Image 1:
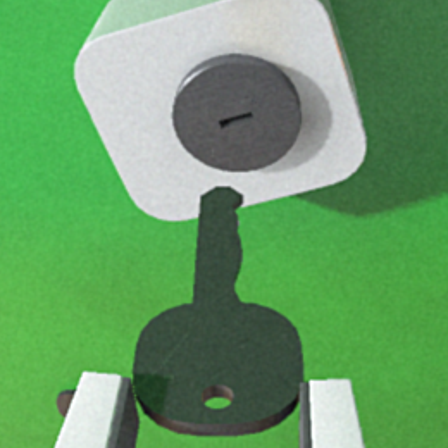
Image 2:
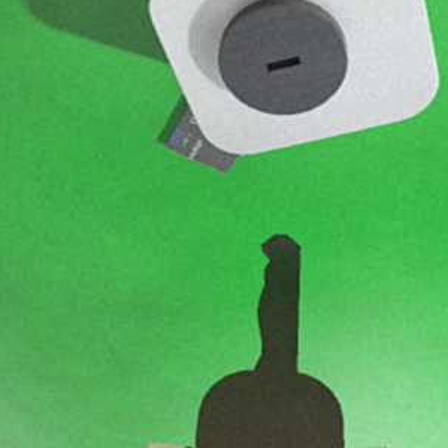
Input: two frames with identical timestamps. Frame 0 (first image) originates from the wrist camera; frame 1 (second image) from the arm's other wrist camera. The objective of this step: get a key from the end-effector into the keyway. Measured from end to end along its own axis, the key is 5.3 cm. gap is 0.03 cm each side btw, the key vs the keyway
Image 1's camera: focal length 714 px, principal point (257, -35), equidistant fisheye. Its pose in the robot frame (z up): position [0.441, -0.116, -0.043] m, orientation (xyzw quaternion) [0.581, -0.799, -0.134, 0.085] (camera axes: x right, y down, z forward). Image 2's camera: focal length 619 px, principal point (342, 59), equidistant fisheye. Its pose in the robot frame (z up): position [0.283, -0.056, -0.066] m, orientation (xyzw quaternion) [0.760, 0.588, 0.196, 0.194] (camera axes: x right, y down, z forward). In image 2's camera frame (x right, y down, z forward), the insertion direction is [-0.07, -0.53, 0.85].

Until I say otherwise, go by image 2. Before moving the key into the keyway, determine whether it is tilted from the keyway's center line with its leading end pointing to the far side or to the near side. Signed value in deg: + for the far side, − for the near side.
-1
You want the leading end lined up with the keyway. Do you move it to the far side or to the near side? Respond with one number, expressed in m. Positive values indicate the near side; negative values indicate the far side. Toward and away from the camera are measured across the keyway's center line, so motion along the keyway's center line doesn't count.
0.0118
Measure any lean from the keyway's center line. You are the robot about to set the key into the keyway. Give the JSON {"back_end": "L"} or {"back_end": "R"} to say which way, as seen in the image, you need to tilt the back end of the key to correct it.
{"back_end": "R"}
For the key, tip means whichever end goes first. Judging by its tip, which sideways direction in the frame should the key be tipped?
Left
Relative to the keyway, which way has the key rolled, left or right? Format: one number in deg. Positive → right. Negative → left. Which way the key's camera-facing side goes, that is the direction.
17
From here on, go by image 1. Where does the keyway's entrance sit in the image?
(236, 120)
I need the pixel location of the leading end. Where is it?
(223, 190)
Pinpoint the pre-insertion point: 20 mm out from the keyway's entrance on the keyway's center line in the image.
(232, 166)
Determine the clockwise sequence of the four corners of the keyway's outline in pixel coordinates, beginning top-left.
(218, 120), (251, 111), (254, 120), (221, 128)
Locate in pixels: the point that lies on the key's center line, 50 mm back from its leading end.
(217, 411)
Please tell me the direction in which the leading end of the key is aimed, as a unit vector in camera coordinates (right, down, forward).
[-0.03, -0.30, 0.95]
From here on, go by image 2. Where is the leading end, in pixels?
(281, 236)
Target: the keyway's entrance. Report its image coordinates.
(283, 64)
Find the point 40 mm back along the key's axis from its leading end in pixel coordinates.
(270, 424)
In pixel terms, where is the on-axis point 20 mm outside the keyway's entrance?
(282, 113)
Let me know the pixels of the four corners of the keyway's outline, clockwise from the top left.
(264, 64), (298, 55), (301, 64), (267, 72)
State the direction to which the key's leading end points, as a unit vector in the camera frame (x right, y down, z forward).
[-0.02, -0.54, 0.84]
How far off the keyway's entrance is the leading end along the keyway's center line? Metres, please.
0.0449 m
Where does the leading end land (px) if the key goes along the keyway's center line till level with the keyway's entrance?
(282, 103)
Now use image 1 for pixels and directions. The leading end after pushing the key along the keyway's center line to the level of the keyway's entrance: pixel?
(234, 77)
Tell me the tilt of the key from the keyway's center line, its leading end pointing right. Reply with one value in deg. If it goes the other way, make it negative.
-2
